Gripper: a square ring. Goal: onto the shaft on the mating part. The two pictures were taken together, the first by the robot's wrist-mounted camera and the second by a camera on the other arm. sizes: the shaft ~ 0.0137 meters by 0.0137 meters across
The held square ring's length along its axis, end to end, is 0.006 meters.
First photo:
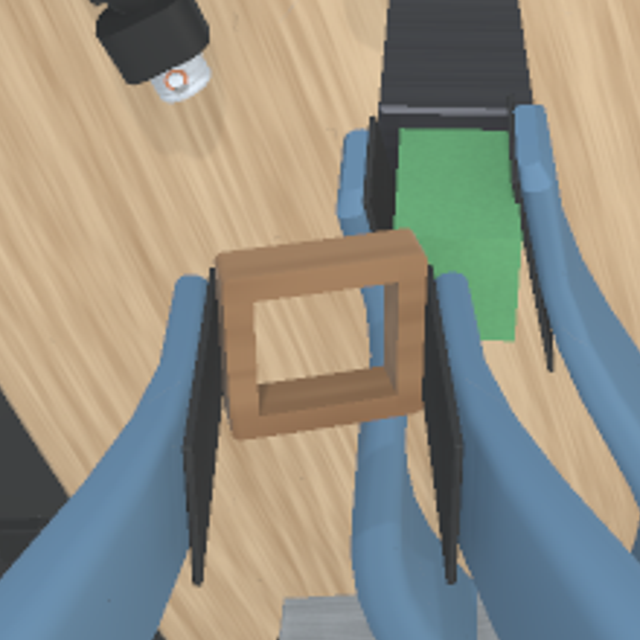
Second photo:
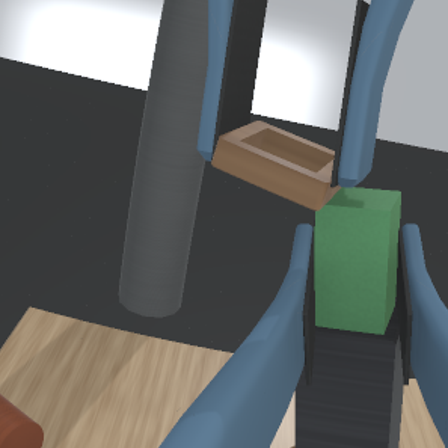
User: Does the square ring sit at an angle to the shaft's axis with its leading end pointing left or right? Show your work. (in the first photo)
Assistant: Leading end at [316, 321]
10 mm back along its center line: [337, 376]
If it were straight, that would be at [307, 378]
The difference has a component of 29.5 px right
At about 9.85 px/mm, that's 29.5 / 9.85 = 3.0 mm
Its back end leans asin(3.0 / 10) = 17° that way, so its leading end points left
So: Left

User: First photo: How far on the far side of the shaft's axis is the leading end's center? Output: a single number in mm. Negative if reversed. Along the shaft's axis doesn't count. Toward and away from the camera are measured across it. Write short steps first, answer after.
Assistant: The first photo: leading end at [316, 321], shaft at [455, 290]
The second photo: leading end at [281, 175], shaft at [360, 197]
Let g be the gap along the axis, d the offset away from the first photo's camera, and s the offset to the right in the first photo
s ≈ -14.8 mm
In the first photo it looks 3.2 mm out along the axis: 0.58 g + 0.81 d + 0.07 s = 3.2
In the second photo it looks 3.4 mm out along the axis: 0.96 g - 0.27 d - 0.06 s = 3.4
Solving: g = 3.4 mm, d = 2.8 mm
So: 2.8

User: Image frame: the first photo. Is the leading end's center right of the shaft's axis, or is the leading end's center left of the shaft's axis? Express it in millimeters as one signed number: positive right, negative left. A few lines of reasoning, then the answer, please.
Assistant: Leading end at [316, 321], shaft at [455, 290]
Gap along the axis ≈ 3.4 mm
Pushed straight on, it lands at [318, 303]
Its miss has a component of 135.5 px left
Scale that way ≈ 9.16 px/mm
Offset = 135.5 / 9.16 = 14.8 mm
So: -14.8

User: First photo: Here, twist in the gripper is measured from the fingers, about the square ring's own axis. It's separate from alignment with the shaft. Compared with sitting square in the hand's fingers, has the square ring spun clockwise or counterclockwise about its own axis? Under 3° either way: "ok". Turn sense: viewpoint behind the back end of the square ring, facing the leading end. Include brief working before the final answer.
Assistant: Across its leading end, its midline runs from [218, 334] to [411, 307]
Square in the fingers, that would run from [218, 333] to [411, 307]
So it's rolled about 0°
So: ok

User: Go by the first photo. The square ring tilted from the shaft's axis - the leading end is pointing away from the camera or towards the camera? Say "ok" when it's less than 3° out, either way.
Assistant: ok
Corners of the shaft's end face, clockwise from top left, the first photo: [393, 236], [522, 239], [514, 341], [391, 338]
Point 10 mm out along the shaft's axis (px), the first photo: [455, 346]
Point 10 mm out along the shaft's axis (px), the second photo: [362, 145]
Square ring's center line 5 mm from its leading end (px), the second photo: [289, 151]
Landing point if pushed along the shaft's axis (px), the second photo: [280, 192]

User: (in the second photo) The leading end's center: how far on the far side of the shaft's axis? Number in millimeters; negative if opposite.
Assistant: 1.5

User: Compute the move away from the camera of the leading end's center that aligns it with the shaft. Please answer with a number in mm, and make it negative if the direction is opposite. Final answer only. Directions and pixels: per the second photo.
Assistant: -1.5

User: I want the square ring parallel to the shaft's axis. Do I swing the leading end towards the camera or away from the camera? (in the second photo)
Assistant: Towards
